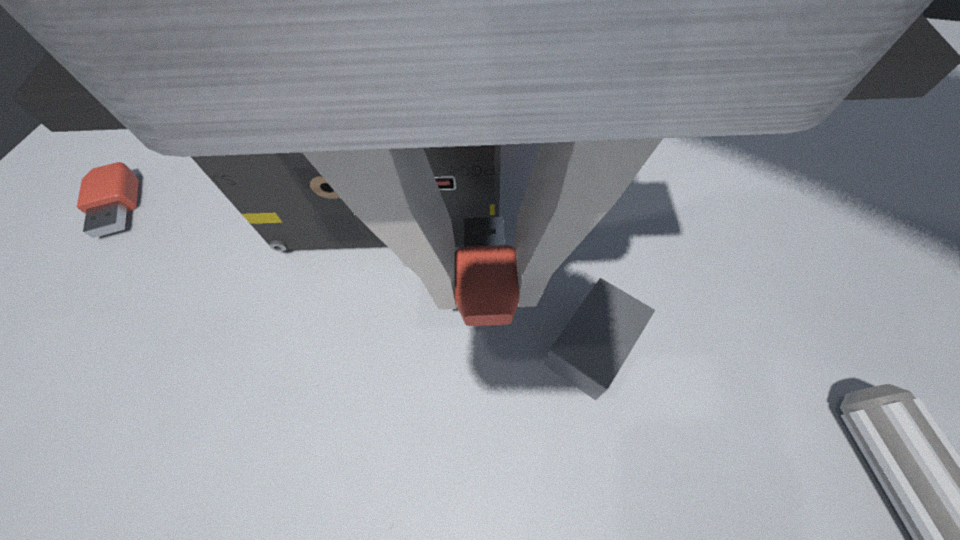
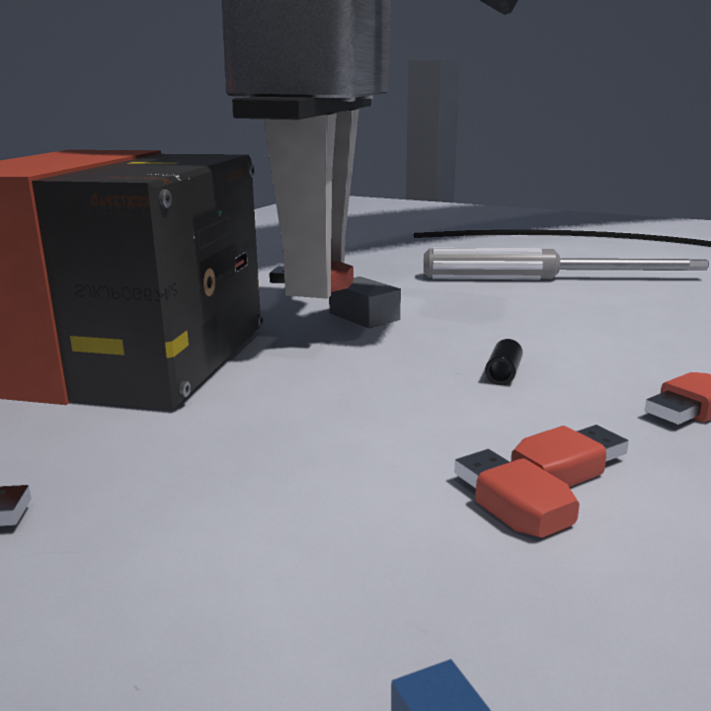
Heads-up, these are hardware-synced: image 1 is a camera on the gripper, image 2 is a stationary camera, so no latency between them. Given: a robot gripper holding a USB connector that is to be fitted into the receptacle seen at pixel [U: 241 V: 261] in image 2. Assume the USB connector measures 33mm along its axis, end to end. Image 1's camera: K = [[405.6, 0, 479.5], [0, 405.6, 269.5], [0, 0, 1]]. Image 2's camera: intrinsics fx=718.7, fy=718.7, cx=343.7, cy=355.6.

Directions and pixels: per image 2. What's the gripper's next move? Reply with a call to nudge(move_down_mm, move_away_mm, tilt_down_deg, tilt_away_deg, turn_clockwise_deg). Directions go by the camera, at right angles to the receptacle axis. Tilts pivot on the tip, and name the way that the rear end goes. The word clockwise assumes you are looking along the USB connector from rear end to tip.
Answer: nudge(-4.6, -16.4, 1, 0, 0)
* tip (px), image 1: (483, 221)
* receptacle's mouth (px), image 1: (433, 183)
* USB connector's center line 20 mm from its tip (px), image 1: (486, 277)
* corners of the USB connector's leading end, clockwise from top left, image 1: (463, 217), (503, 215), (502, 224), (464, 226)
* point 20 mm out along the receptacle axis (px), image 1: (430, 239)
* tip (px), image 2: (273, 274)
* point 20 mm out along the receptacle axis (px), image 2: (289, 263)
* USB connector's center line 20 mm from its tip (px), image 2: (319, 275)
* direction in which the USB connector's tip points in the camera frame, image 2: [-0.98, -0.05, 0.21]
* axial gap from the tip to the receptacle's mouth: 8.3 mm
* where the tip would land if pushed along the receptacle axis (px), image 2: (254, 273)
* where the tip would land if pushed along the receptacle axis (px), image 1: (482, 200)

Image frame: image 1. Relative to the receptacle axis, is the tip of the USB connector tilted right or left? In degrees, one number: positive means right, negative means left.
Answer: -1
